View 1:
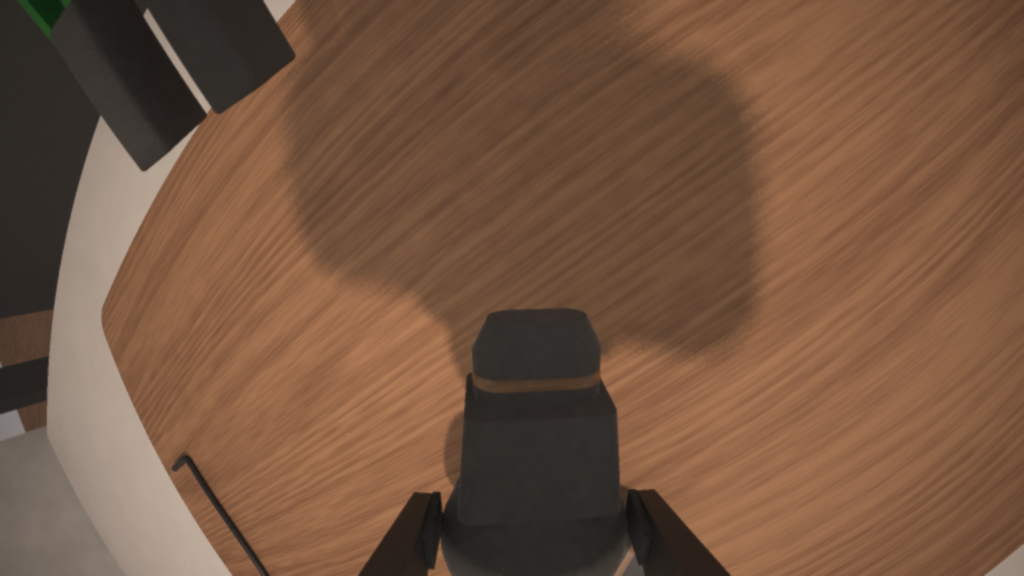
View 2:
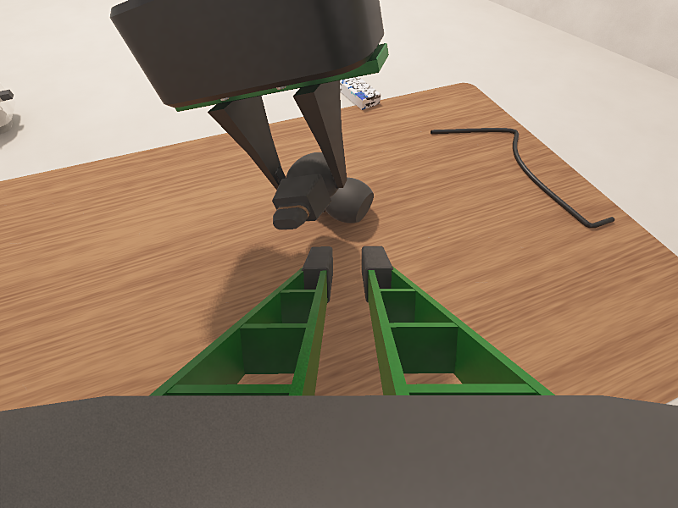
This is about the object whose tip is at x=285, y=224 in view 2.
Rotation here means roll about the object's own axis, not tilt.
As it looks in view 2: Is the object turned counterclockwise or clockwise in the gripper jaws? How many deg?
3 deg counterclockwise
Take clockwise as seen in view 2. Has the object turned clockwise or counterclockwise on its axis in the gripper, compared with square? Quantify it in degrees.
3 deg counterclockwise
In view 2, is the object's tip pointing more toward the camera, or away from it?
Toward
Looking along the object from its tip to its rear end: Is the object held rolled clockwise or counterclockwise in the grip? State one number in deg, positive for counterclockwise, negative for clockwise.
3
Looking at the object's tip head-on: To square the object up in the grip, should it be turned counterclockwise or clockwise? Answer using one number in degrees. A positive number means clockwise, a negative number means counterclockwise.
3
